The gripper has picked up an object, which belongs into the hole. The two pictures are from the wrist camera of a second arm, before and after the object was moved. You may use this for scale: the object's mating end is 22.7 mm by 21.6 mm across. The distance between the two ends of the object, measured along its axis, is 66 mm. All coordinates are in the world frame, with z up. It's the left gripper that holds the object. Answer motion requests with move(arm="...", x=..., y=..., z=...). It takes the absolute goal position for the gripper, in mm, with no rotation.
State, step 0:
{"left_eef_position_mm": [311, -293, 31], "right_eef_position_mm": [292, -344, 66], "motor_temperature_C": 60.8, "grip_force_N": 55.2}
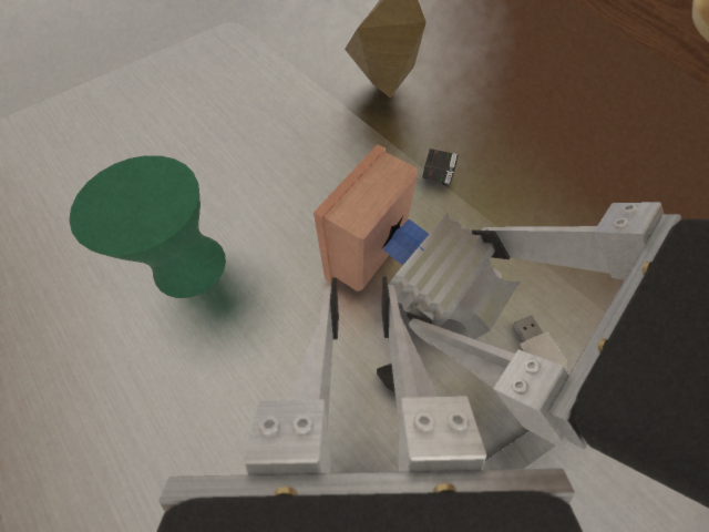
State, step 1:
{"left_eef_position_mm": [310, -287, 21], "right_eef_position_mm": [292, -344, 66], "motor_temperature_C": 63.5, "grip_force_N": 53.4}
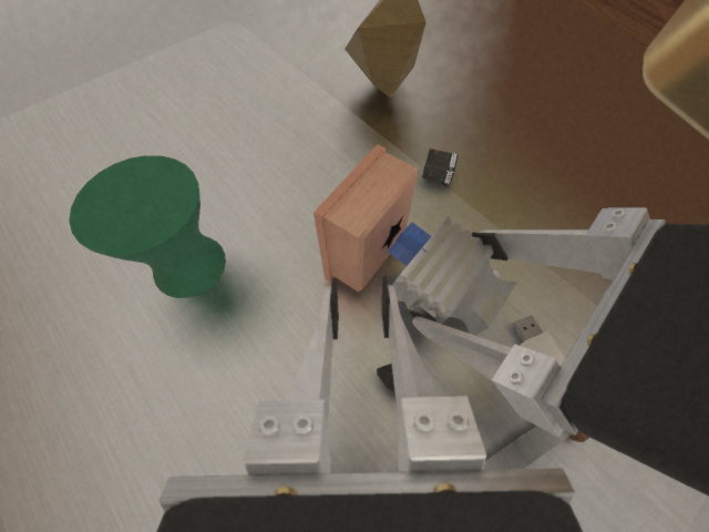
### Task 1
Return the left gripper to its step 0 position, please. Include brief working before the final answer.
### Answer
Now at [310, -287, 21]
Move by [1, -6, 10]
x: 310 + 1 = 311
y: -287 - 6 = -293
z: 21 + 10 = 31
Answer: move(arm="left", x=311, y=-293, z=31)
